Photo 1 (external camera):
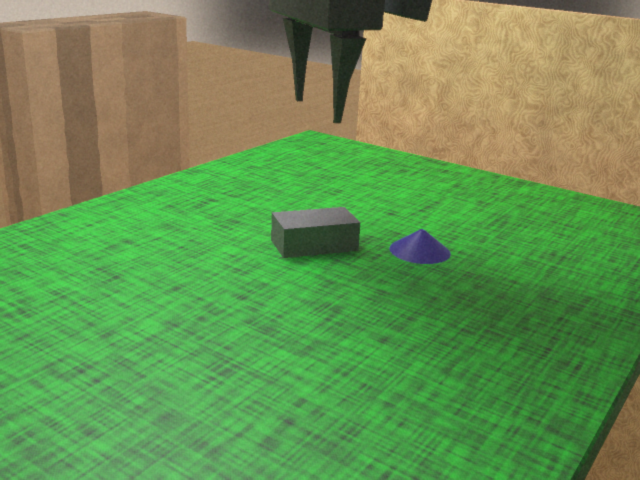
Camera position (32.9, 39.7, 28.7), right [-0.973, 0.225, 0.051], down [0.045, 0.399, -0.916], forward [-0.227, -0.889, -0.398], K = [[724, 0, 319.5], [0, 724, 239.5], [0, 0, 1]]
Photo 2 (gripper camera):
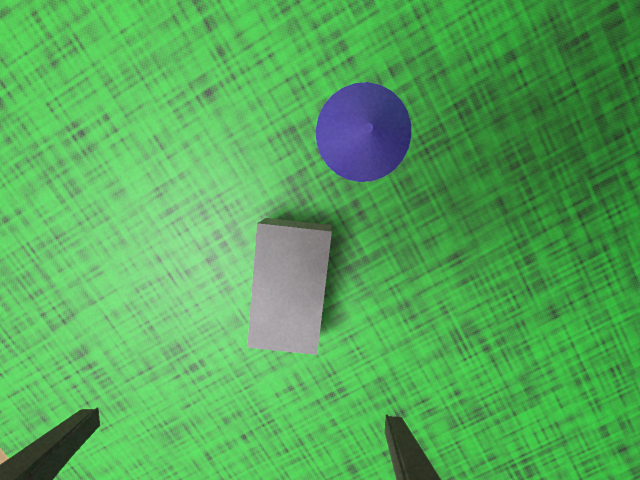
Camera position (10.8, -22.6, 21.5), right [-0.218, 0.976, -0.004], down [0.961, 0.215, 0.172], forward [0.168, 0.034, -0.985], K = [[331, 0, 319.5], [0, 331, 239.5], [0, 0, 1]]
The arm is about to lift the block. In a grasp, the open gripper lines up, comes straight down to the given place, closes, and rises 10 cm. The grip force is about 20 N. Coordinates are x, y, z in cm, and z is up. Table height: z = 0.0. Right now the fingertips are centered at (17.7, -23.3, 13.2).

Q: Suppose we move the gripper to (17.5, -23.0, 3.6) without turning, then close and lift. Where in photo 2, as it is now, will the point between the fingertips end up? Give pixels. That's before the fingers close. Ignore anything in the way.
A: (288, 297)

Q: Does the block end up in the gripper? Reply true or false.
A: false

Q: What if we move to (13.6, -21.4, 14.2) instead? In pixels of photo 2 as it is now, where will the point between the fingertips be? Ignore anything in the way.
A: (344, 312)

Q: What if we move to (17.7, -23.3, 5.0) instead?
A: (279, 309)

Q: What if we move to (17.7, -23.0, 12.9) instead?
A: (256, 413)

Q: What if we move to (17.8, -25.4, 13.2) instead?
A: (169, 408)

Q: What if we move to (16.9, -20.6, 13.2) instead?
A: (343, 414)

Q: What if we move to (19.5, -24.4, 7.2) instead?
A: (243, 357)

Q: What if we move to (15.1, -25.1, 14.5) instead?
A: (172, 346)
